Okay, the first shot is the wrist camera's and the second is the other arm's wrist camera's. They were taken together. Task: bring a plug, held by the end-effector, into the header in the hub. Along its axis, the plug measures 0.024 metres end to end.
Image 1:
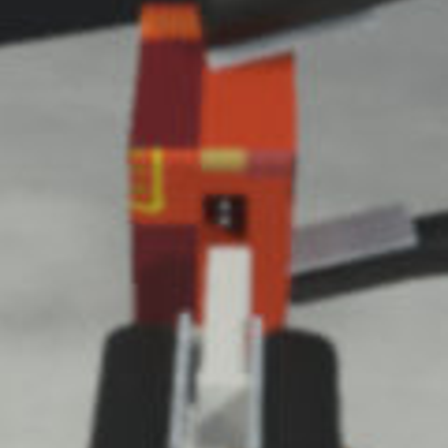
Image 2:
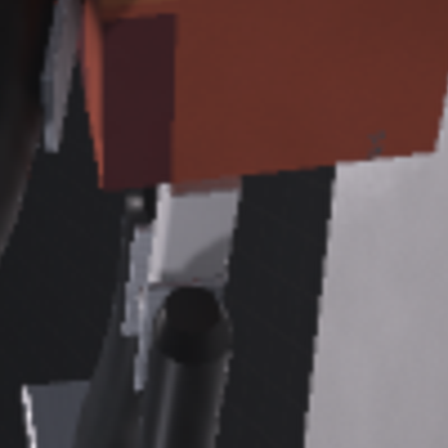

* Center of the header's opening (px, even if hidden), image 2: [188, 122]
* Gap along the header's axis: 7.1 mm
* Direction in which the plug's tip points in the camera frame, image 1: [0.11, -0.64, 0.76]
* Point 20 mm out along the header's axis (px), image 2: [183, 249]
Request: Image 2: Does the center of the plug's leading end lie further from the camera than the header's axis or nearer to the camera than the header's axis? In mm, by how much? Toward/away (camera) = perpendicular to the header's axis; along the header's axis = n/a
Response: Nearer, 0.3 mm
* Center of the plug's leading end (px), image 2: [202, 173]
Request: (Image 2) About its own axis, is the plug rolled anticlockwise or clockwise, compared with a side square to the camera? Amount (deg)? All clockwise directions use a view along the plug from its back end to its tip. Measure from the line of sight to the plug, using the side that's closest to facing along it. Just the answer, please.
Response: Clockwise, 18°
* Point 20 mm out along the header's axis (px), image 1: [221, 342]
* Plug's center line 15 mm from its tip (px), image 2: [188, 264]
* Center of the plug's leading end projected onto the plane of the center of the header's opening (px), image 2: [204, 126]
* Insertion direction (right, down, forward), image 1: [0.10, -0.69, 0.72]
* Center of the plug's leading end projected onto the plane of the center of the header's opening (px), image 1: [230, 232]
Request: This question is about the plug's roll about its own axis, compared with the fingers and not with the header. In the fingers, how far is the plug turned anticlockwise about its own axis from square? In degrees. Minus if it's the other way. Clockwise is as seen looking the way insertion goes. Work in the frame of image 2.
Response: 0
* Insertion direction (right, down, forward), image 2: [-0.02, -0.70, -0.72]
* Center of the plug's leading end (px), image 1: [228, 272]
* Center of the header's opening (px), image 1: [224, 221]
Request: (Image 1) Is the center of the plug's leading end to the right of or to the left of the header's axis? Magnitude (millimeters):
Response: Right, 0.6 mm
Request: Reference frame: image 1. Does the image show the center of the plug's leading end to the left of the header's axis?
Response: No
